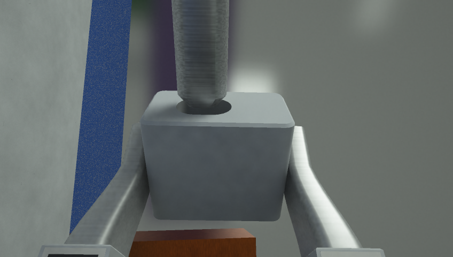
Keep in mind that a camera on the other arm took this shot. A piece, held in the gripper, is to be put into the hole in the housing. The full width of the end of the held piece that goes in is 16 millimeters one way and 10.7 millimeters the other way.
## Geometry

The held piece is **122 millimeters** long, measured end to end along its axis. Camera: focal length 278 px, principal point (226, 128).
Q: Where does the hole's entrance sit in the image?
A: (204, 106)
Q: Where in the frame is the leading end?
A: (202, 104)
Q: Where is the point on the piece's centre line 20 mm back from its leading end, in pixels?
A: (201, 42)
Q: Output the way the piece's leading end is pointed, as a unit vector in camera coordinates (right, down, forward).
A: [-0.02, 0.88, 0.48]
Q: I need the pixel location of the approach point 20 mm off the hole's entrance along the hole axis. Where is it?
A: (203, 45)
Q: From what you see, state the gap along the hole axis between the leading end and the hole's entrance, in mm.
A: 1
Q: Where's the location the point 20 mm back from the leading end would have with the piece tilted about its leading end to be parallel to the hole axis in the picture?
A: (201, 42)
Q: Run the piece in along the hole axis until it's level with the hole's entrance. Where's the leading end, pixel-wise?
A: (202, 106)
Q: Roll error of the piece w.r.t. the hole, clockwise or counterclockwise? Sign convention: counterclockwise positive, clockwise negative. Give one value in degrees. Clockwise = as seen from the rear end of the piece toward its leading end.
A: 0.0
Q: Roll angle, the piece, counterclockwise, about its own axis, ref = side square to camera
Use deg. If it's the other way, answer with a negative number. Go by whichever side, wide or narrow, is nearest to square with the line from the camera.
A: -4.7
